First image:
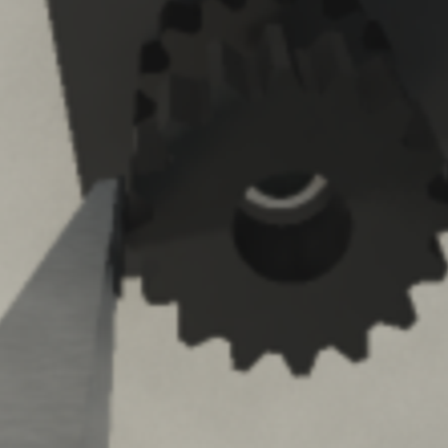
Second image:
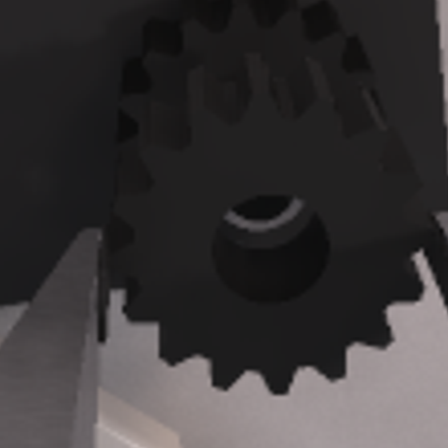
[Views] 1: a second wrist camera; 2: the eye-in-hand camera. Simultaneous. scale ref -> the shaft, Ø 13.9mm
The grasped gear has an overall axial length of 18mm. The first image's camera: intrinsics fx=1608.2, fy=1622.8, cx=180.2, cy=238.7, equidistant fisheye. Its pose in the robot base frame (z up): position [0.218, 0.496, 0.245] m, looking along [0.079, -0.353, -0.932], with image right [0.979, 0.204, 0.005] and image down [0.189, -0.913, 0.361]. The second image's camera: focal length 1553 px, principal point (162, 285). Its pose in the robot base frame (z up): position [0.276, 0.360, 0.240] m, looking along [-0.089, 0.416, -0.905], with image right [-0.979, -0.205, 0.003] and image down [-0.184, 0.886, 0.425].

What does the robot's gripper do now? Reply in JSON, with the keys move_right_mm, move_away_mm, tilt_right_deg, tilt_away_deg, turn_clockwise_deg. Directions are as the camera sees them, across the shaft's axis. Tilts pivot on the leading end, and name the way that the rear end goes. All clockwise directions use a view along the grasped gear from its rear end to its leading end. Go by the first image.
{"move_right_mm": 0.0, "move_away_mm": 0.0, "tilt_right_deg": 0, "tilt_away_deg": -2, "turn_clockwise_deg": 0}
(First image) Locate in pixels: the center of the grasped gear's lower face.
(283, 173)
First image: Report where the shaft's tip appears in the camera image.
(281, 164)
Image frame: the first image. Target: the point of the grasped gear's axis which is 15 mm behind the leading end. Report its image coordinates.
(290, 217)
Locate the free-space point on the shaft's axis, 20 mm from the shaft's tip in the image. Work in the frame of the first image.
(291, 217)
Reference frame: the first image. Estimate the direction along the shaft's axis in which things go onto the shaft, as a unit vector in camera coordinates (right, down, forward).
[-0.01, -0.36, 0.93]
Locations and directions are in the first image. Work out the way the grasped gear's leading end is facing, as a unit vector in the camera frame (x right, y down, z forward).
[0.00, -0.39, 0.92]
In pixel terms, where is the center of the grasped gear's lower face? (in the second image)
(261, 198)
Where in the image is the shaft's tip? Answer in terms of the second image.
(259, 188)
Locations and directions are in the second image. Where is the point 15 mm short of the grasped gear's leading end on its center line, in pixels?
(268, 239)
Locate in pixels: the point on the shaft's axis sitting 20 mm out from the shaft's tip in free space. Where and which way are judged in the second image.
(269, 248)
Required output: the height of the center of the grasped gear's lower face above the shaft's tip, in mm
4 mm
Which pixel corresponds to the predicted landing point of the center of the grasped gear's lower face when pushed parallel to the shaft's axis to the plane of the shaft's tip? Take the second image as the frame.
(259, 188)
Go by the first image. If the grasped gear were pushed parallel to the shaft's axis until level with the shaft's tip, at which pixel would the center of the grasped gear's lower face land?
(281, 164)
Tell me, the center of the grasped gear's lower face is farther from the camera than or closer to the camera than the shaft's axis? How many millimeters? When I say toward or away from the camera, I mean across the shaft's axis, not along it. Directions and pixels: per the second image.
0 mm
